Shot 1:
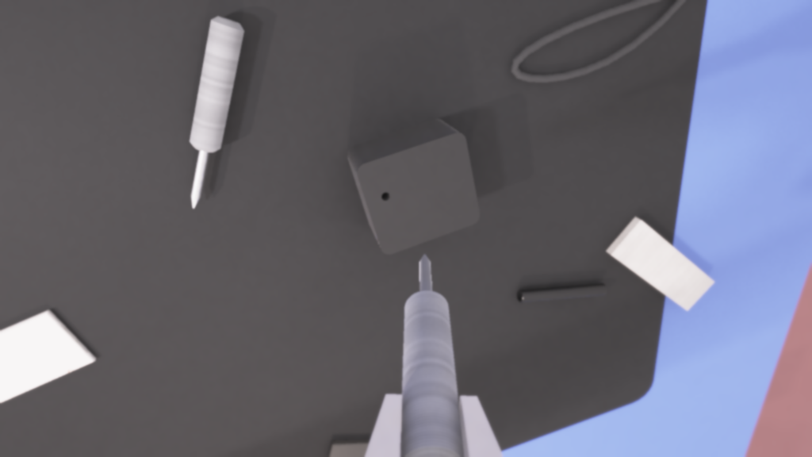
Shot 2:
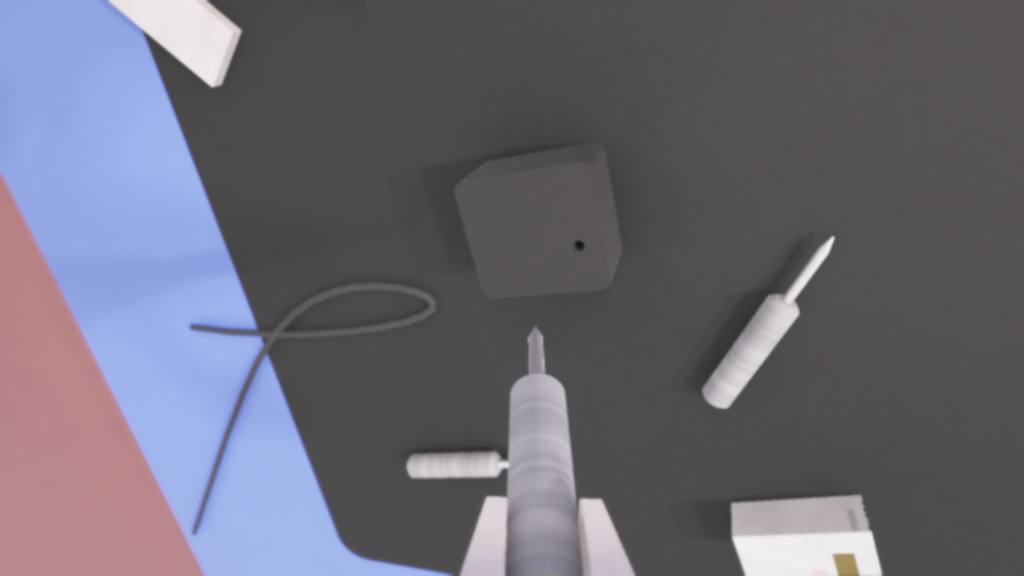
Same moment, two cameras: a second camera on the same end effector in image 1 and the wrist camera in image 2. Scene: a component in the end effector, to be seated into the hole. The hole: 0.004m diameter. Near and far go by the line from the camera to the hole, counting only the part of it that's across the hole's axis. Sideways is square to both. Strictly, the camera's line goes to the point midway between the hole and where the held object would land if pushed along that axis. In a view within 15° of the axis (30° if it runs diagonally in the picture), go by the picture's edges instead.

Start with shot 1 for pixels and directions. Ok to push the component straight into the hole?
Not yet. Tilt the component's back end 16 deg to the right, pivoting on its tip. Move the component 1 mm toward the bottom of the picture. Then slide it straight in.
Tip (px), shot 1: (424, 254)
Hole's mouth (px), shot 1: (385, 196)
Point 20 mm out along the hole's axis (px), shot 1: (396, 214)
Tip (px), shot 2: (535, 327)
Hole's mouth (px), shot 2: (578, 245)
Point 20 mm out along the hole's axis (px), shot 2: (566, 269)
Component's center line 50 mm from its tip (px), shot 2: (539, 459)
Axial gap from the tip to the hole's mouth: 56 mm
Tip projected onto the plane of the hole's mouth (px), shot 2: (577, 247)
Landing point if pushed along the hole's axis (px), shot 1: (386, 195)
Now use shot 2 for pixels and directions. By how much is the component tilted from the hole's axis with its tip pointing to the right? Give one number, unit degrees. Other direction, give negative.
-15
